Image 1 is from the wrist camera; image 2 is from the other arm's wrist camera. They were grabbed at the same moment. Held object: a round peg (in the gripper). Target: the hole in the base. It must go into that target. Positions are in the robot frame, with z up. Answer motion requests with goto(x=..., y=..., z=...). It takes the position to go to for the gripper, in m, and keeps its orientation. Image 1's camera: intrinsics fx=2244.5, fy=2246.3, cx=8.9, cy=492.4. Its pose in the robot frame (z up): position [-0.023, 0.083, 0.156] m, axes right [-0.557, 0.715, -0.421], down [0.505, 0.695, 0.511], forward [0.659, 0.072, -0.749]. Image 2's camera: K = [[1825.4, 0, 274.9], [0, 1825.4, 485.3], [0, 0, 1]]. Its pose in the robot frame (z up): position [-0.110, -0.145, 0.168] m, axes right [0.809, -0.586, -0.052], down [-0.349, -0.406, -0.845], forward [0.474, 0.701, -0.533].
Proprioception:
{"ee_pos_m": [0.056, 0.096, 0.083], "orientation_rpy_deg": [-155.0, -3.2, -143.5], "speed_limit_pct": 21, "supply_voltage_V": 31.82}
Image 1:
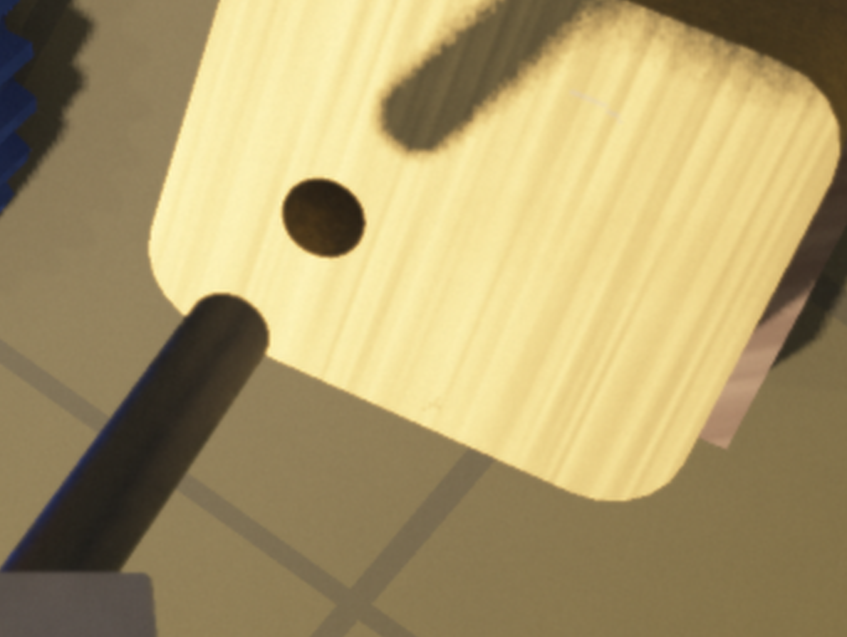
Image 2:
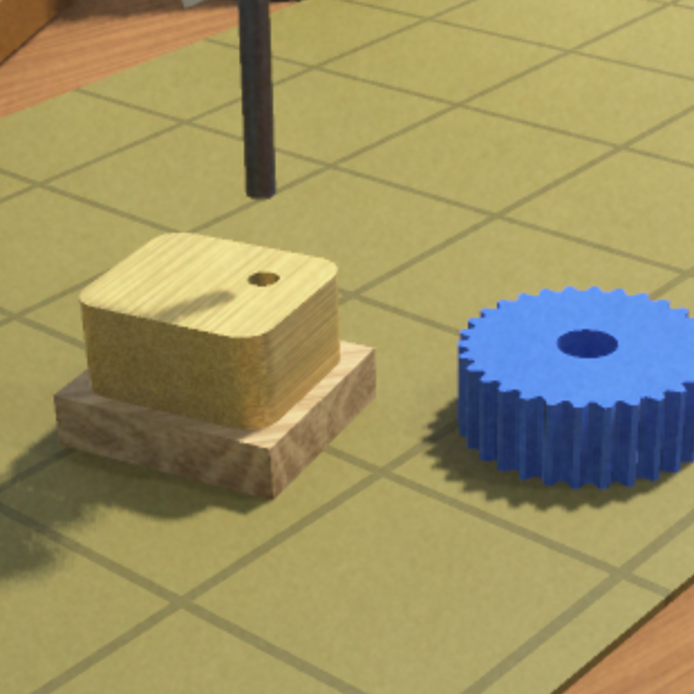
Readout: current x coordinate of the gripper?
0.056
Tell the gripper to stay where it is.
goto(x=0.056, y=0.096, z=0.083)
